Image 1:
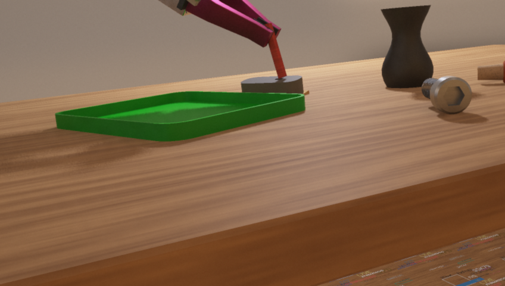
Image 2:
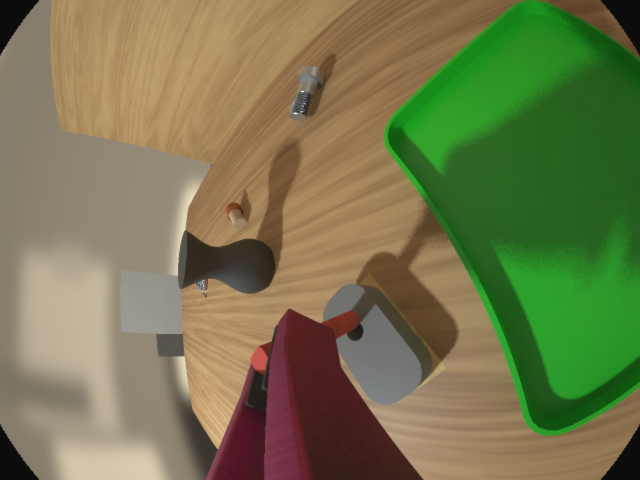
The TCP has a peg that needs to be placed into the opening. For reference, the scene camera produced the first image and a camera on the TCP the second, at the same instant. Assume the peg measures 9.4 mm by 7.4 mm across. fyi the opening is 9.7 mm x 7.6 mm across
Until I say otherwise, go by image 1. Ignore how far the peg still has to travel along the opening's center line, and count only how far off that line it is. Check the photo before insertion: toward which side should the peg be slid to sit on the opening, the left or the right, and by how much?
The left, 3.4 mm
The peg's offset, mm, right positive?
3.4 mm
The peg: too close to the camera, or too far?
Too close
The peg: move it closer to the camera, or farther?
Farther
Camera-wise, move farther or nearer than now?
Farther
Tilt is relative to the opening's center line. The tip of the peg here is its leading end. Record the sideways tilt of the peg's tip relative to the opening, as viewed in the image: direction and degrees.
Right, 9.9°
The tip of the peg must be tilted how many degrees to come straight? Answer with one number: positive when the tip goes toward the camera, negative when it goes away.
-8.0°
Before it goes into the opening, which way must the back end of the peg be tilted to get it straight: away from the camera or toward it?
The back end must be tilted 8.0° toward the camera.
